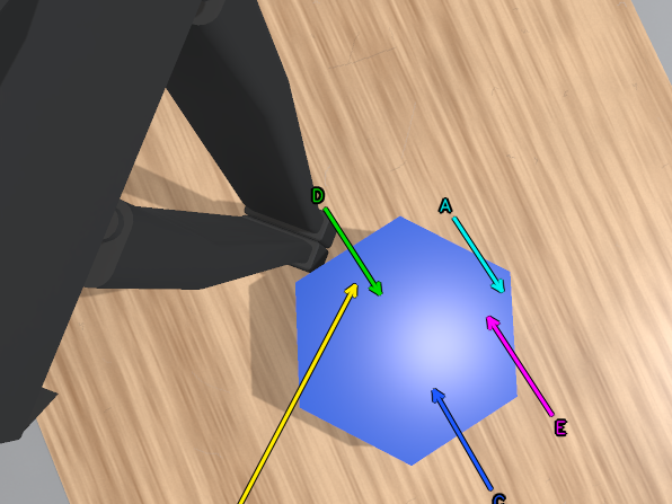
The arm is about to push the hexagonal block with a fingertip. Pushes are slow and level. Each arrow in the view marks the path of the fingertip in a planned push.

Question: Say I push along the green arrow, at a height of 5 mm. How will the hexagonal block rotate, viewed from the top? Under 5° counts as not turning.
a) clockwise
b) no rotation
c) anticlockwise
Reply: b
